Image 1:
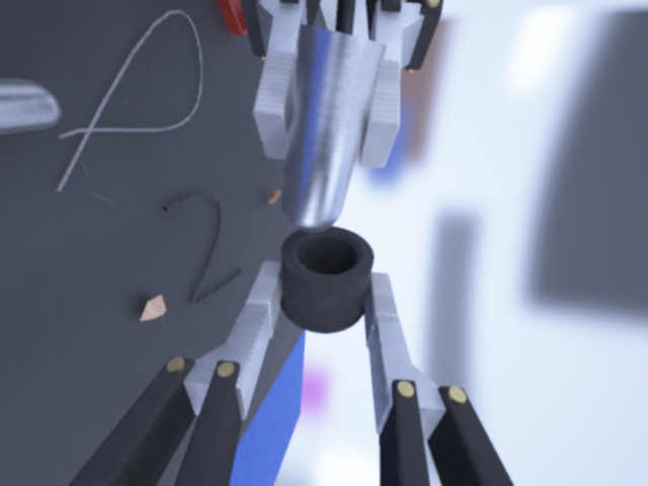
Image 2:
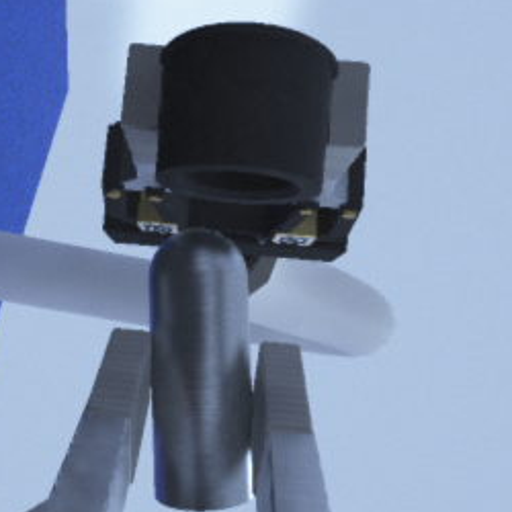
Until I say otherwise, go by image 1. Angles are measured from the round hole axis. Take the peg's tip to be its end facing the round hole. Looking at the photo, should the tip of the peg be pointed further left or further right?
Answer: It should be pointed further right.
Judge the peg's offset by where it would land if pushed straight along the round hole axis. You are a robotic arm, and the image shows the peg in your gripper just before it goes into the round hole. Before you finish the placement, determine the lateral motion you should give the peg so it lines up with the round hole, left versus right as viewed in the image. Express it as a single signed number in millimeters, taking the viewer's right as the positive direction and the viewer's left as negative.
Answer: +9.3 mm
